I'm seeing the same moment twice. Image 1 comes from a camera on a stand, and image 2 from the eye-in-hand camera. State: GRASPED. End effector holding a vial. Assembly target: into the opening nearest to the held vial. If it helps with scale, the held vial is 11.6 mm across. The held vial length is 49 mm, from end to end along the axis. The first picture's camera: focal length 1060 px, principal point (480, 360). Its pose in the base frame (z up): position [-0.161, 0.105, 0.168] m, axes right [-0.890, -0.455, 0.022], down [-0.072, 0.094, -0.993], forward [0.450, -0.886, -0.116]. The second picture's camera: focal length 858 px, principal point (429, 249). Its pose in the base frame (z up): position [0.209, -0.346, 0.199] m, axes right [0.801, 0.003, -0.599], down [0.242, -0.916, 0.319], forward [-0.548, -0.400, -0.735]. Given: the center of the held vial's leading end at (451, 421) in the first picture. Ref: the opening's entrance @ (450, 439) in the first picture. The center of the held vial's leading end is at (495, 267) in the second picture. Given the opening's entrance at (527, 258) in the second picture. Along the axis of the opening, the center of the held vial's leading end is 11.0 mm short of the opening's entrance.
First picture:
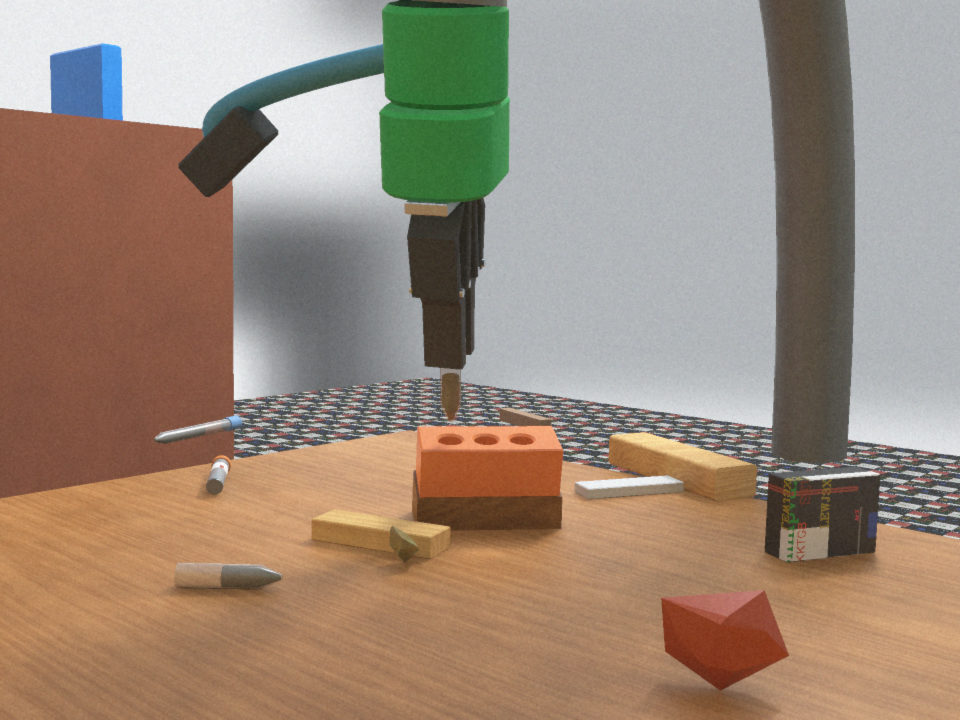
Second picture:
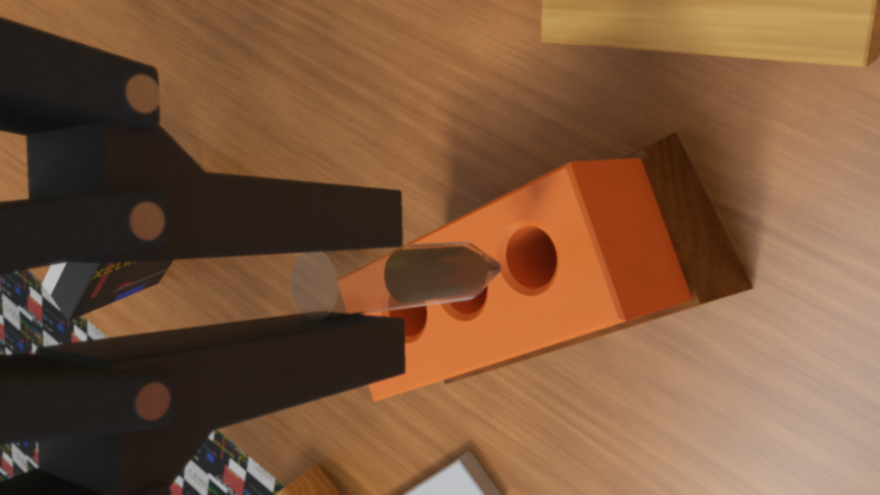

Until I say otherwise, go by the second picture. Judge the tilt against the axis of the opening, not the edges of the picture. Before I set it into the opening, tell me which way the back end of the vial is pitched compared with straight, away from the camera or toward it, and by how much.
Toward the camera by 3°

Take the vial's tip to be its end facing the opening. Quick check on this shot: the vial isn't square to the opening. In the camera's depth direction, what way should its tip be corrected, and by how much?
Toward the camera, 3°

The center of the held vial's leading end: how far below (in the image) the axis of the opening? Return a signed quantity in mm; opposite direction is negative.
0.8

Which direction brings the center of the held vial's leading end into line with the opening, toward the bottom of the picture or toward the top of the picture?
up

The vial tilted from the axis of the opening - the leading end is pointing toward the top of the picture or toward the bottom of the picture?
down

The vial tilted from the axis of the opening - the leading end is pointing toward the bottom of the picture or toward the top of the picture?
down

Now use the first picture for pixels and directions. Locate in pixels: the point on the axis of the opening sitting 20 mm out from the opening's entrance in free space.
(451, 407)

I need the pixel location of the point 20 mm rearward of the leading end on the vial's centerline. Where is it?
(450, 389)

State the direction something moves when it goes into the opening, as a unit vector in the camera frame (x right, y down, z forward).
[-0.05, 0.94, 0.34]

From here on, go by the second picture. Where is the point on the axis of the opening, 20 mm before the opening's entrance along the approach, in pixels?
(466, 269)

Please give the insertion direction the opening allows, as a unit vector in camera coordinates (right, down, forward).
[0.69, -0.11, 0.72]

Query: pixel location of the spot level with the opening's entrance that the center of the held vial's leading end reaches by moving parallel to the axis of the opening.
(527, 261)

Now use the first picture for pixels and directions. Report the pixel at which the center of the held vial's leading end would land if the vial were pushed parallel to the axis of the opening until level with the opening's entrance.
(450, 438)

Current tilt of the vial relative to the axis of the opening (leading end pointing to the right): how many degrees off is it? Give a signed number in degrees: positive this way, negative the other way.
3

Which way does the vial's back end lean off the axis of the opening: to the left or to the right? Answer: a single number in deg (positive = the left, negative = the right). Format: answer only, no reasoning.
3
